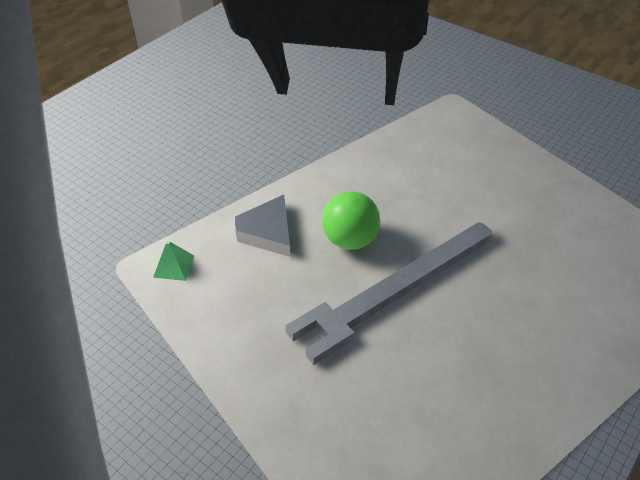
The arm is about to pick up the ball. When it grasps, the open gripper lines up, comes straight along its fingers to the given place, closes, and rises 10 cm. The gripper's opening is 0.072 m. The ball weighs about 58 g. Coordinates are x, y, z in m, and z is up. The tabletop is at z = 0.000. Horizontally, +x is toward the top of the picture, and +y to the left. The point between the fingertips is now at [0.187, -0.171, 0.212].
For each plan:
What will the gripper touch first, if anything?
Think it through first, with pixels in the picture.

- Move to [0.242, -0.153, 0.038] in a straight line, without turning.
Path of the gripper's tip: [336, 91] to [315, 210]
Height above the table: 0.212 m to 0.038 m
After 0.165 m, a finger hits the ball at [354, 208].
Answer: The ball
